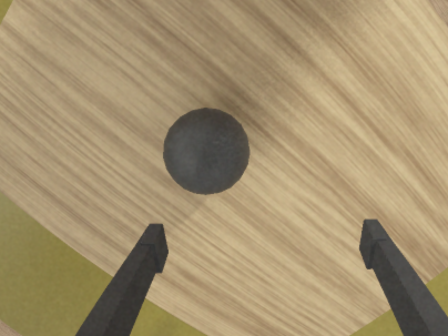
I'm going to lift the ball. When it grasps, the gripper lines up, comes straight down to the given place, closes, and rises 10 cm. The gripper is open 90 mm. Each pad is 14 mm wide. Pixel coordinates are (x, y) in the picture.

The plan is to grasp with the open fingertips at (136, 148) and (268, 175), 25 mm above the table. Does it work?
Yes
